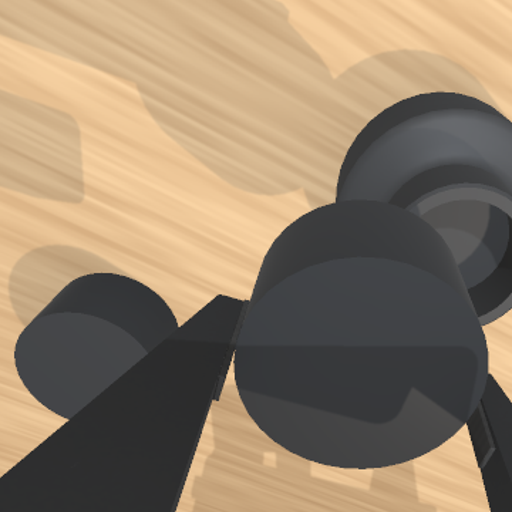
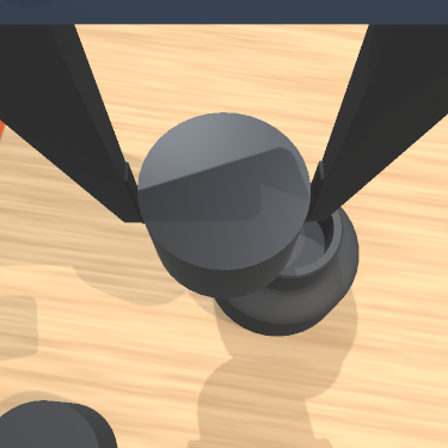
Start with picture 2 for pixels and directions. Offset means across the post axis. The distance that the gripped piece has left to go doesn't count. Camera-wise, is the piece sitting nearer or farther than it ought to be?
nearer
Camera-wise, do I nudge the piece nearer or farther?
farther
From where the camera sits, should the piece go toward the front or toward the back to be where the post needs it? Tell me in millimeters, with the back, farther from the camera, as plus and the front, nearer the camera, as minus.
+13.8 mm
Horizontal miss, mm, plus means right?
-22.7 mm
